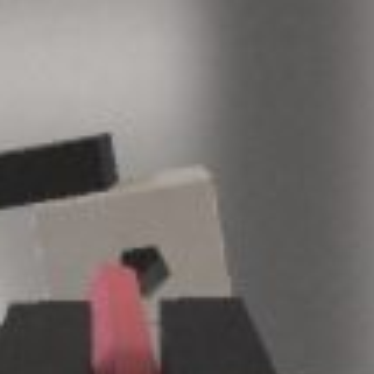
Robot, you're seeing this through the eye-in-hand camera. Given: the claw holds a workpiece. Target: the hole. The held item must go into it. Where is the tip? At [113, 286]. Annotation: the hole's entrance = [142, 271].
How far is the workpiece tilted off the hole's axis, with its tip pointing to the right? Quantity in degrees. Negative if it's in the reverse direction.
-2

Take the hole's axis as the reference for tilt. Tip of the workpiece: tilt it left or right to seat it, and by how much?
Right by 2°

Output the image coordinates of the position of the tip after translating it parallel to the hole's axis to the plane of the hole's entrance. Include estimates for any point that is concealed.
[114, 272]

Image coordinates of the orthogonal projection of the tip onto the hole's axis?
[144, 284]

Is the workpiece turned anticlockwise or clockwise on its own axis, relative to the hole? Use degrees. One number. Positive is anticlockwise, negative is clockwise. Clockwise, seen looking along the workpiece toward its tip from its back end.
-24

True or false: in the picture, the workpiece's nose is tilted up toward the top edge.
True

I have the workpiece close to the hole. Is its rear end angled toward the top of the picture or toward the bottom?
Bottom

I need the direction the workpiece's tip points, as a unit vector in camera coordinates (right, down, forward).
[-0.01, -0.26, 0.97]

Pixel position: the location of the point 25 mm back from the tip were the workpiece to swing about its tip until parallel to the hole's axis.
[113, 309]
